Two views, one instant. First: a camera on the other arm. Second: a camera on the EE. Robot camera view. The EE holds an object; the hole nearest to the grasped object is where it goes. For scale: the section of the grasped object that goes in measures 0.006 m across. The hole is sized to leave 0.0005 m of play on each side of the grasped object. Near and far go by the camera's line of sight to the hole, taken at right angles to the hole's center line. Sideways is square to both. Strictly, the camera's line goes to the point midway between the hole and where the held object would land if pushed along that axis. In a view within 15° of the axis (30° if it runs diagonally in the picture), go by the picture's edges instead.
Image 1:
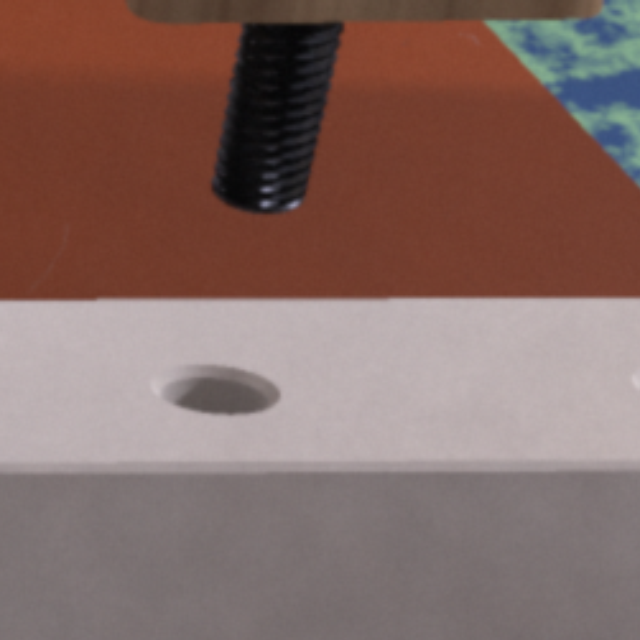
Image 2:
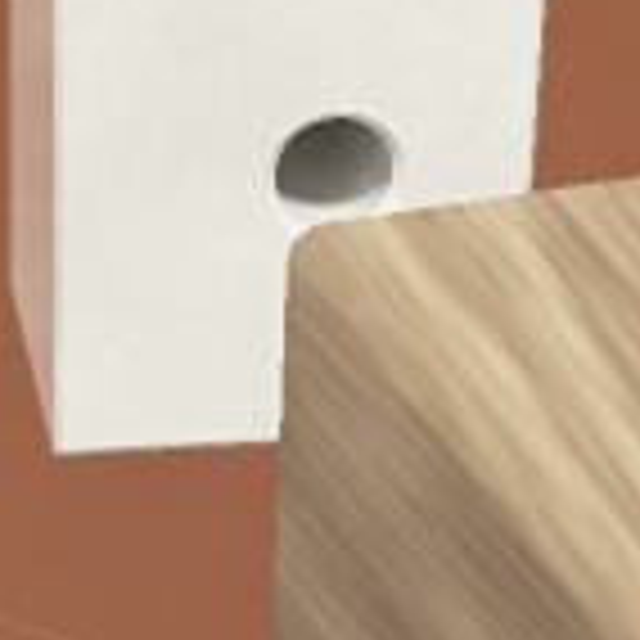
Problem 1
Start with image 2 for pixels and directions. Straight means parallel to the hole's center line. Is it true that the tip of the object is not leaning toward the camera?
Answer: No

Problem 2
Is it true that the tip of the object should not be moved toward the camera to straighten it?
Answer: Yes

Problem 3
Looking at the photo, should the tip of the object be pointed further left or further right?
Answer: It should be pointed further right.

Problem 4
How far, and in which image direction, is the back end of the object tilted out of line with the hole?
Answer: 10° to the right

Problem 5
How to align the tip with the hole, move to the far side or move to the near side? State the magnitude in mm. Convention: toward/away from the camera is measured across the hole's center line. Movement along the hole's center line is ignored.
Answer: far side, 0.2 mm
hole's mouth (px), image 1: (215, 389)
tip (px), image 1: (257, 192)
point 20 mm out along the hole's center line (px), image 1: (260, 89)
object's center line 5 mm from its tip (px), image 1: (272, 120)
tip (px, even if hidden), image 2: (391, 274)
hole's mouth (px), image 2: (335, 178)
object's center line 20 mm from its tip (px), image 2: (527, 440)
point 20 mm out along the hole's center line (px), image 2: (397, 335)
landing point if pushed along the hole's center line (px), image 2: (348, 169)
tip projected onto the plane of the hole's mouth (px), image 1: (226, 393)

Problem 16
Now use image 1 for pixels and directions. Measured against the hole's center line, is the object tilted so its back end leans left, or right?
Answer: right

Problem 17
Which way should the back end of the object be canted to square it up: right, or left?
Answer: It should be canted left.
